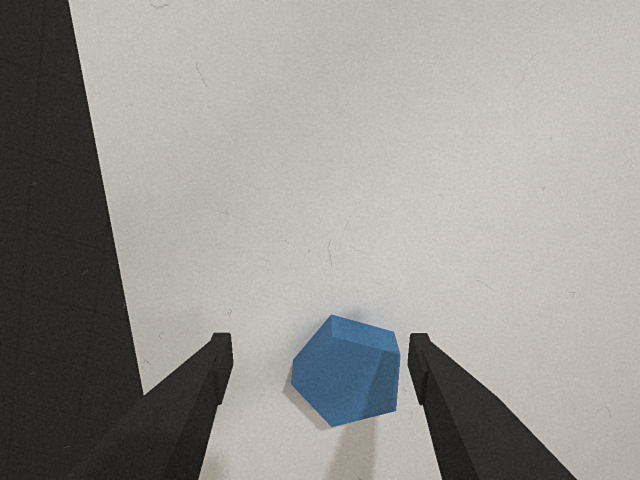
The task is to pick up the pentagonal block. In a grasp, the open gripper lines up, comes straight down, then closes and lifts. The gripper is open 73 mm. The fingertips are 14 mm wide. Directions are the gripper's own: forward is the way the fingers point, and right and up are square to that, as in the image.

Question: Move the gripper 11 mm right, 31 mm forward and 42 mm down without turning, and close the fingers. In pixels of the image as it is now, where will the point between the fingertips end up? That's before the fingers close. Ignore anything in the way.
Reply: [341, 379]

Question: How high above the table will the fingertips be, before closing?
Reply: 11 mm

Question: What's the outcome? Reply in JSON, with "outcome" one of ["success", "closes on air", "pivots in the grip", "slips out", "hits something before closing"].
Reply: {"outcome": "success"}

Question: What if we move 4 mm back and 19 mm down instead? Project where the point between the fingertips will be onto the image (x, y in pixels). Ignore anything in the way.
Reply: [320, 392]

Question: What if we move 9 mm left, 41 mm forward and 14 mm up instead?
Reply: [302, 273]
